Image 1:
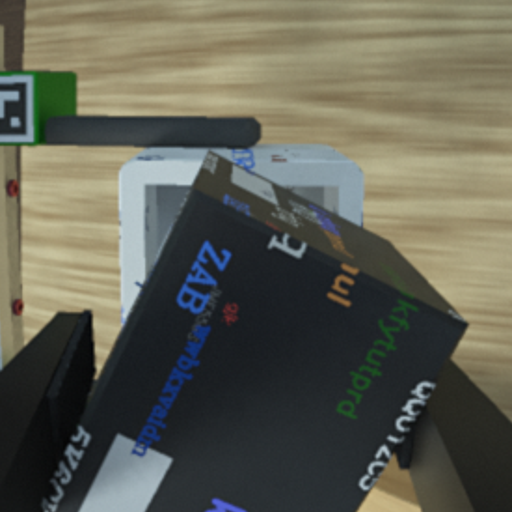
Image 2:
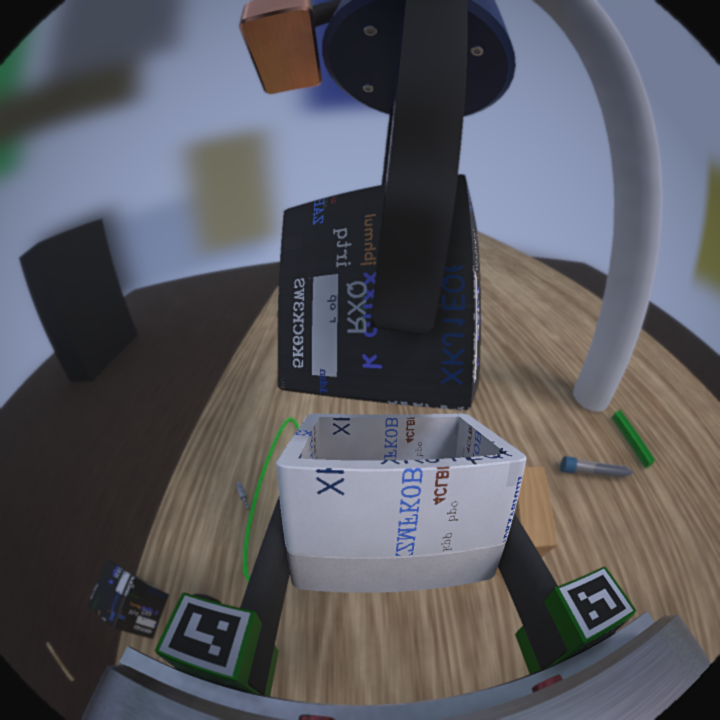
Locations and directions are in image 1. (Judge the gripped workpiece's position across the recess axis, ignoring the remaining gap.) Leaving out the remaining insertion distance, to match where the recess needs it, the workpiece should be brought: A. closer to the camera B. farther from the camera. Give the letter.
B
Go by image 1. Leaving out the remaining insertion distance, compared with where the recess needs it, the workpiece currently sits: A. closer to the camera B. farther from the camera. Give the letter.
A
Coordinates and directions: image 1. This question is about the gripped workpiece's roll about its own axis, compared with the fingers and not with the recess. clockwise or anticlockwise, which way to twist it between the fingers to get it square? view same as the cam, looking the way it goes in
anticlockwise
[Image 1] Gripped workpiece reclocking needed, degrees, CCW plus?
+26°
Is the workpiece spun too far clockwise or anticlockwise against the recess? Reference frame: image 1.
clockwise
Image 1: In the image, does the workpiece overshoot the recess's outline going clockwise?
Yes.
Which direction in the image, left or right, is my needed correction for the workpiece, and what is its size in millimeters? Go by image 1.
Right, 0.8 mm
